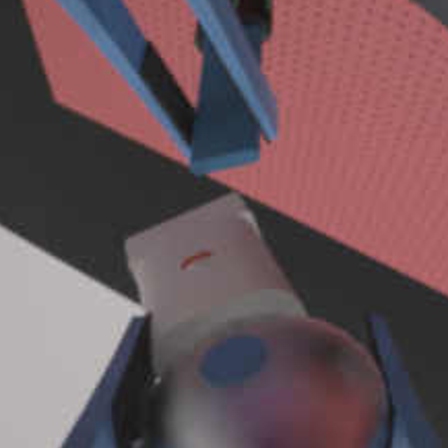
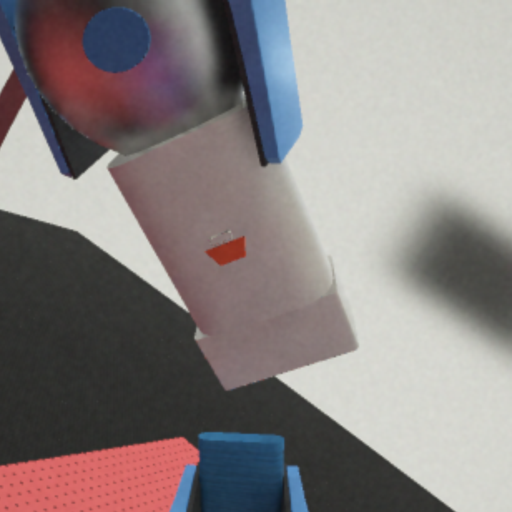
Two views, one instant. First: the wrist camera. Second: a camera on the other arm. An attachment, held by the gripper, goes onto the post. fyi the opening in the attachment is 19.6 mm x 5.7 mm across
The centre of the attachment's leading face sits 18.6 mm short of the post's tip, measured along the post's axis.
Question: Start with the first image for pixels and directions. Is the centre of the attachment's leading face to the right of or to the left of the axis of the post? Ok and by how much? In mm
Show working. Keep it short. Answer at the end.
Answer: Leading end at x=193, y=243, post at x=224, y=162
Gap along the axis ≈ 18.6 mm
Pushed straight on, it lands at x=198, y=188
Its miss has a component of 23.6 px to the left
Scale that way ≈ 3.85 px/mm
Offset = 23.6 / 3.85 = 6.1 mm
So: Left, 6.1 mm
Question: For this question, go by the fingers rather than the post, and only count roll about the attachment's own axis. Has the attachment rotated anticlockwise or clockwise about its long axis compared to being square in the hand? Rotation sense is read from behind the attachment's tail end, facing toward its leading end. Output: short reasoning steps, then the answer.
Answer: Across its leading end, its midline runs from x=137, y=268 to x=249, y=219
Square in the fingers, that would run from x=132, y=249 to x=253, y=238
So it's rolled about 20° anticlockwise
So: Anticlockwise
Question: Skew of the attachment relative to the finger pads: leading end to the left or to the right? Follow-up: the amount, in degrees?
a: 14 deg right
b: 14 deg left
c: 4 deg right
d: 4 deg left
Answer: b
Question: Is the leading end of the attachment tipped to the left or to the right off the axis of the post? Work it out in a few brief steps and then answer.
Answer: Leading end at x=193, y=243
50 mm back along its center line: x=230, y=342
If it were straight, that would be at x=178, y=430
The difference has a component of 45.5 px to the right
At about 5.05 px/mm, that's 45.5 / 5.05 = 9.0 mm
Its tail end leans asin(9.0 / 50) = 10° that way, so its leading end points to the left
So: Left
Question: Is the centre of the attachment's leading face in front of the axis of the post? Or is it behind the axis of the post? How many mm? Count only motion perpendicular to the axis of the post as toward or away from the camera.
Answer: Behind, 10.4 mm
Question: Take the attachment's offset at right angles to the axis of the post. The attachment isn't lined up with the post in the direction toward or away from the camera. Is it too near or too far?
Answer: Too far
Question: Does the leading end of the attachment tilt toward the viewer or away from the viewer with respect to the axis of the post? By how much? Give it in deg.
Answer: Away, 31 deg
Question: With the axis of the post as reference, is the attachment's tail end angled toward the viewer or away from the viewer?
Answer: Toward
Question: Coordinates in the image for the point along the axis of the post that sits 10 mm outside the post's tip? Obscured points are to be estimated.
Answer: x=222, y=191
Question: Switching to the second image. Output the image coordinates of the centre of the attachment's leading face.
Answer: x=290, y=348
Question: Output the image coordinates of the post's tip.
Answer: x=241, y=437
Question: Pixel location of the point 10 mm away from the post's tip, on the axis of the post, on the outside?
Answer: x=241, y=393
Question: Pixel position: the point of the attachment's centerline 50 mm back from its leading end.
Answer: x=188, y=142
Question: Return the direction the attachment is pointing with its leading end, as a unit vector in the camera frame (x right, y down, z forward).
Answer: [0.39, 0.71, 0.59]
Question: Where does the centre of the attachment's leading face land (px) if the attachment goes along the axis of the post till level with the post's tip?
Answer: x=287, y=428
